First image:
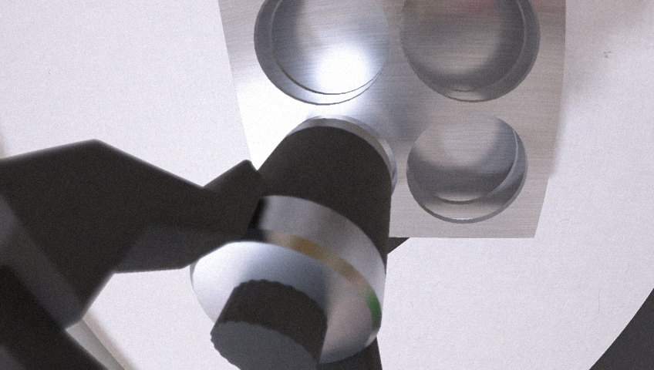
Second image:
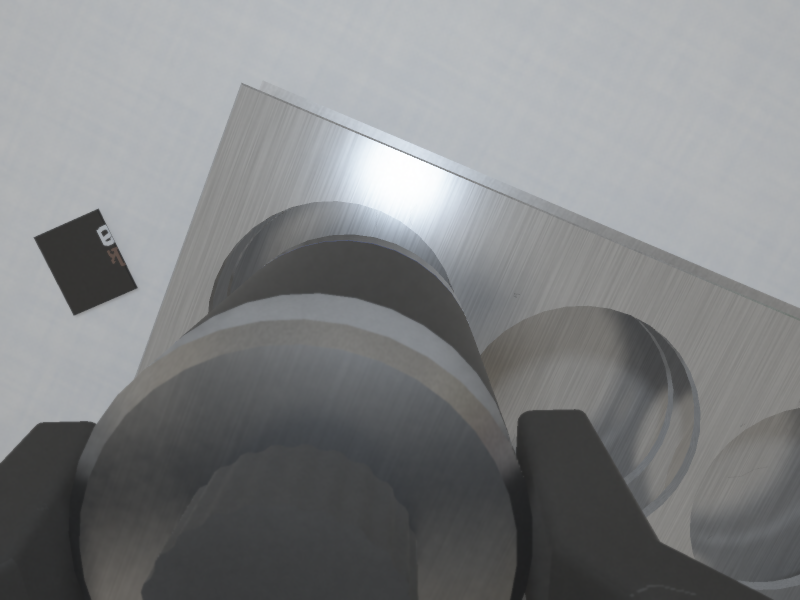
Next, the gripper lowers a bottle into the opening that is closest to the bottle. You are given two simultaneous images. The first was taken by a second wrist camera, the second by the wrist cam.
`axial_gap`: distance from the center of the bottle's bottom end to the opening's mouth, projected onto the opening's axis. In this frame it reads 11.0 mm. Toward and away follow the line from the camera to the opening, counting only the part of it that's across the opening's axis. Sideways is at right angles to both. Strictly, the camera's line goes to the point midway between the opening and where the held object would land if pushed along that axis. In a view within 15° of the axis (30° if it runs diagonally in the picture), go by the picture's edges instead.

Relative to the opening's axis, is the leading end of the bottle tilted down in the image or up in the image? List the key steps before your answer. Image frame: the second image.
Leading end at (349, 354)
50 mm back along its center line: (321, 463)
If it were straight, that would be at (321, 449)
The difference has a component of 14.1 px down in the image
At about 7.19 px/mm, that's 14.1 / 7.19 = 2.0 mm
Its back end leans asin(2.0 / 50) = 2° that way, so its leading end points up in the image
So: Up

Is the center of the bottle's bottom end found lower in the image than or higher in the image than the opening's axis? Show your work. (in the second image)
Leading end at (349, 354), opening at (333, 327)
Gap along the axis ≈ 11.0 mm
Pushed straight in, it lands at (353, 341)
Its miss has a component of 14.1 px down in the image
Scale that way ≈ 4.55 px/mm
Offset = 14.1 / 4.55 = 3.1 mm
So: Lower
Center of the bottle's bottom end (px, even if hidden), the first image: (331, 173)
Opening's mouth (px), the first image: (336, 172)
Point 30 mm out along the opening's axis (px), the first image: (319, 211)
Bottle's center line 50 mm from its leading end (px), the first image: (300, 255)
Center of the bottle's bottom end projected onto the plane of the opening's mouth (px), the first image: (337, 161)

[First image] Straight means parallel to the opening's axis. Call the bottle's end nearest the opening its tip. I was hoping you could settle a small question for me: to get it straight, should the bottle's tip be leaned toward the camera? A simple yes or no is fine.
Yes

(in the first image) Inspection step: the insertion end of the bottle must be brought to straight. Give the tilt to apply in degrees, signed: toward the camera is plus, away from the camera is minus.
2°
